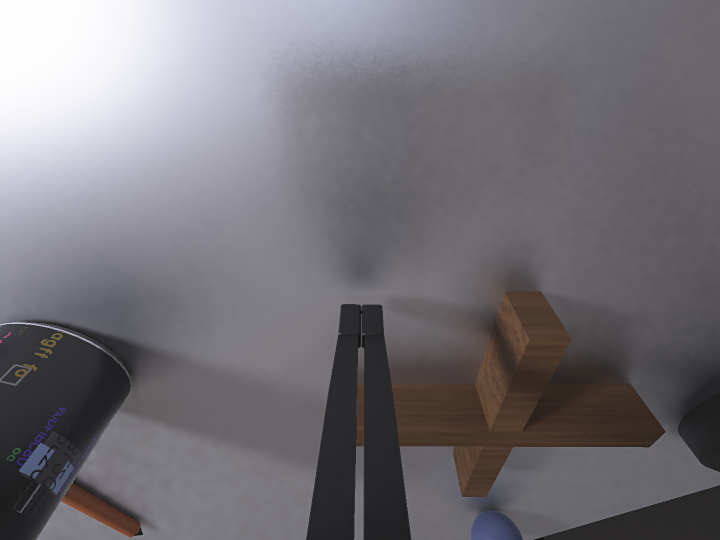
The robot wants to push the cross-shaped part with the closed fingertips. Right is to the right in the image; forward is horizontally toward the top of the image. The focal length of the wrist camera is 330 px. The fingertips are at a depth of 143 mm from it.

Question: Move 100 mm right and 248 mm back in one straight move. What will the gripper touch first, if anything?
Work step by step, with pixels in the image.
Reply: Path of the gripper's tip: [361, 311] to [473, 515]
Height above the table: 12 mm to 12 mm
After 72 mm, a finger hits the cross-shaped part at [426, 431].
Answer: The cross-shaped part
